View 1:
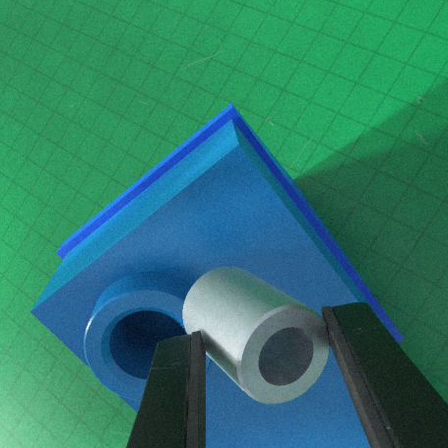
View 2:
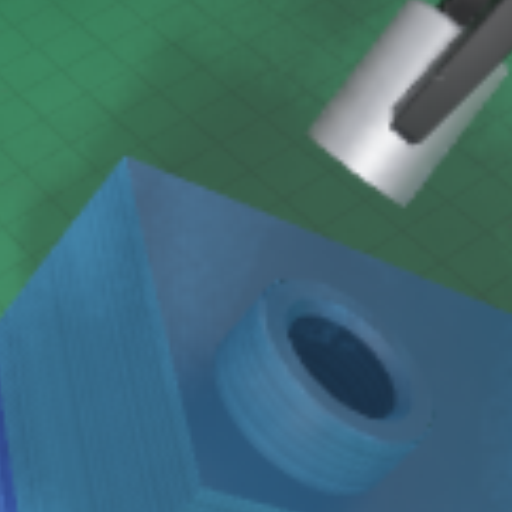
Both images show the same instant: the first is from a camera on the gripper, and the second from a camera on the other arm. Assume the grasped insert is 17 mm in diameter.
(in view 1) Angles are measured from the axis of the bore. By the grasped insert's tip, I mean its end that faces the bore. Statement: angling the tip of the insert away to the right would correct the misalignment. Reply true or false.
true
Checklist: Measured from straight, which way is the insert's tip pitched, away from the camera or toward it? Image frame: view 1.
The tip is pitched 7° away from the camera.
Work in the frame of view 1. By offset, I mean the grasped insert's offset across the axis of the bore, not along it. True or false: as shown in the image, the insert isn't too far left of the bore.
True
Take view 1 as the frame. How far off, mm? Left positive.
-15 mm
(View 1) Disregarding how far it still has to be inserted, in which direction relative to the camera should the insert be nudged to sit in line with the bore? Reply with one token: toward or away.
away
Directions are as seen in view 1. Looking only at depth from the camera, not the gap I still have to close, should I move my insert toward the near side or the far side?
Toward the far side.
